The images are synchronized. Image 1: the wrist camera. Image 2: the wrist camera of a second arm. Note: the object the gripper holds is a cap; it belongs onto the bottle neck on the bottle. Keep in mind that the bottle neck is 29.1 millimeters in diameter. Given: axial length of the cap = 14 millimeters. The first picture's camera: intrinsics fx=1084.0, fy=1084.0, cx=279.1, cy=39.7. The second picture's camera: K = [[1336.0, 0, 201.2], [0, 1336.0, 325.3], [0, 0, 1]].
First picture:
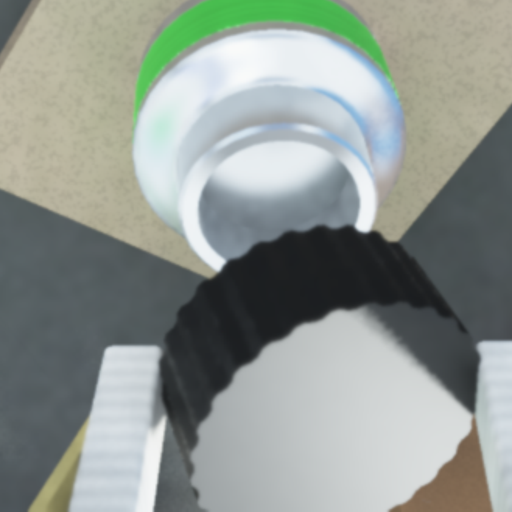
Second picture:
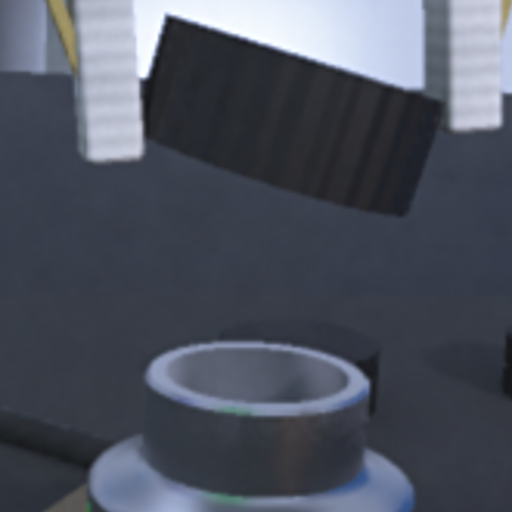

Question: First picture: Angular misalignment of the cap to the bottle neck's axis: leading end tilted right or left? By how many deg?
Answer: Left, 15°

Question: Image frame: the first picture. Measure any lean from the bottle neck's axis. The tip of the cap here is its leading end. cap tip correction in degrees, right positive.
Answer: 15

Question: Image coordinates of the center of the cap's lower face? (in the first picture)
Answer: (298, 343)

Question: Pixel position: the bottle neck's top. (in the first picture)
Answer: (279, 210)

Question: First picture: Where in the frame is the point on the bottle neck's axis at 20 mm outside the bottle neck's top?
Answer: (292, 305)

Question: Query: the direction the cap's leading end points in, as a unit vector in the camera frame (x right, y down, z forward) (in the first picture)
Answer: [-0.34, -0.44, 0.83]

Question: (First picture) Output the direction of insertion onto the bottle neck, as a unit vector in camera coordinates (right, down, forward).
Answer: [-0.09, -0.47, 0.88]

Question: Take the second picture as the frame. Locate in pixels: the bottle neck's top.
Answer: (257, 373)

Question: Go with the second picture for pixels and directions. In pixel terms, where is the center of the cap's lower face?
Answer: (269, 169)

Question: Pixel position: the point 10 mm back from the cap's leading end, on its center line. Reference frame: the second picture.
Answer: (295, 91)

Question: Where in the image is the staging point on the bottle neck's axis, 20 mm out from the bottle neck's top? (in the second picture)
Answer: (266, 221)

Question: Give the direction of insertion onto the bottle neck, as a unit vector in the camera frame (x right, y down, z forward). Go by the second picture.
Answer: [-0.05, 0.96, 0.27]

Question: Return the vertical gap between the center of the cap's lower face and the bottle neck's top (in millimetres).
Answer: 26.6 mm

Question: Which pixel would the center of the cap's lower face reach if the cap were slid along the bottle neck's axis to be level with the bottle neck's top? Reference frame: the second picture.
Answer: (257, 374)

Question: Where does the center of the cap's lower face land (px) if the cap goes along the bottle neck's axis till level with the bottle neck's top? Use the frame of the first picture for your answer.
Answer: (279, 211)

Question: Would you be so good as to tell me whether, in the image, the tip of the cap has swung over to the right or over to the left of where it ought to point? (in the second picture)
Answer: It has swung 15° over to the left.
